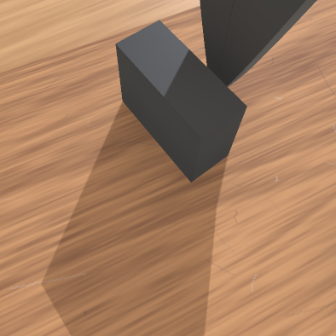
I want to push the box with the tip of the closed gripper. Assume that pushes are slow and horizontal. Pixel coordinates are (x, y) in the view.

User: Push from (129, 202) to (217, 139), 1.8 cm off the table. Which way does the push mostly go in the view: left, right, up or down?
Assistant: right

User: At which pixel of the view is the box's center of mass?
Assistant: (175, 103)

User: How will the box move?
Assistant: It slides, and turns counterclockwise by about 35° (seen from above).
